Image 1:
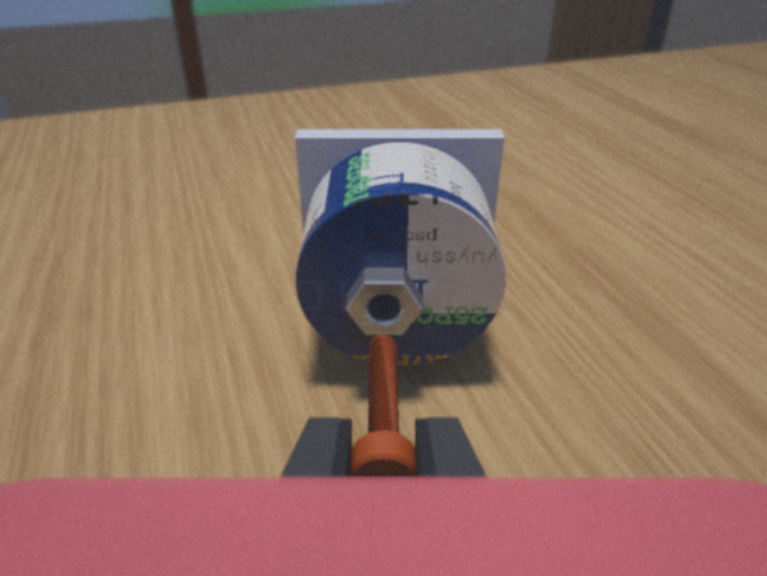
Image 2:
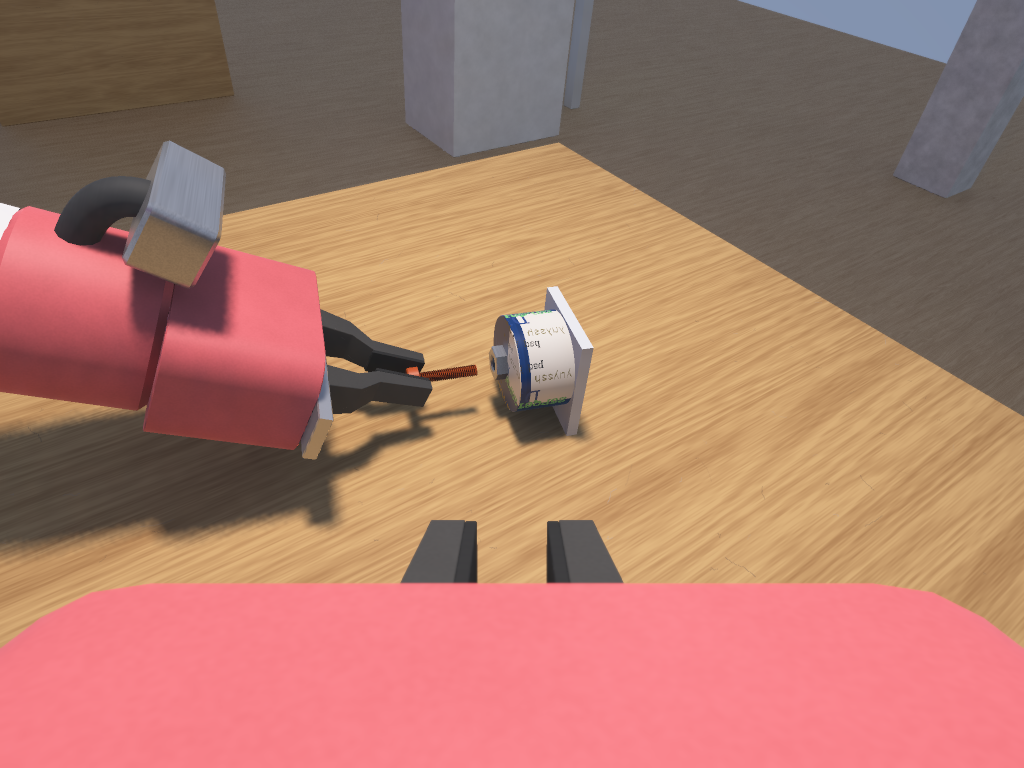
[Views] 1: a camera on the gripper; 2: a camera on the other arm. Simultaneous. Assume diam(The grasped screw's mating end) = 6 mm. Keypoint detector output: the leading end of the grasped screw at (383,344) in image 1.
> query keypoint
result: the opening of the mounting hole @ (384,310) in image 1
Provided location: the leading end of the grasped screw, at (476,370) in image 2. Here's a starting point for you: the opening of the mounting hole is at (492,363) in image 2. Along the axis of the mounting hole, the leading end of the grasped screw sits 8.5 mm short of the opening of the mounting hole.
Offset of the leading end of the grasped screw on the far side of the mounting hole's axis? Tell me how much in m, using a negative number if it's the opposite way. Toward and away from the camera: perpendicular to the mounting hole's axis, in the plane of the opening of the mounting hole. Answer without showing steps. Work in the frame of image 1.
0.0030
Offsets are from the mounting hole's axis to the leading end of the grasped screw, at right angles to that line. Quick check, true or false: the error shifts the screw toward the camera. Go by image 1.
False
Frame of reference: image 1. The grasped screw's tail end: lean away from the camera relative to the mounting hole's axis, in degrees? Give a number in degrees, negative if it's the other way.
0.4
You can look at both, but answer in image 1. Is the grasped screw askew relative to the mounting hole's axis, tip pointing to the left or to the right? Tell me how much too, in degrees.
Left, 0.1 degrees
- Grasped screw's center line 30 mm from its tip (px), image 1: (383,456)
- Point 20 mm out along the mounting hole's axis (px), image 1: (384,371)
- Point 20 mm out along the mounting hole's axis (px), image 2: (453,368)
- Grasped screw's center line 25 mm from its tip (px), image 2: (426,376)
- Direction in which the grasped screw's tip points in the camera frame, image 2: [0.96, -0.14, 0.25]
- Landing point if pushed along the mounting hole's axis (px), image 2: (492,367)
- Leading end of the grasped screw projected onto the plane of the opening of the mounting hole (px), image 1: (383,320)
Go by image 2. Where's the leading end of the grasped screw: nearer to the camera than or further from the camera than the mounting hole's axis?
Further
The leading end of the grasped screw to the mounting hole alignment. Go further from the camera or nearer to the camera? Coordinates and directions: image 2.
Nearer
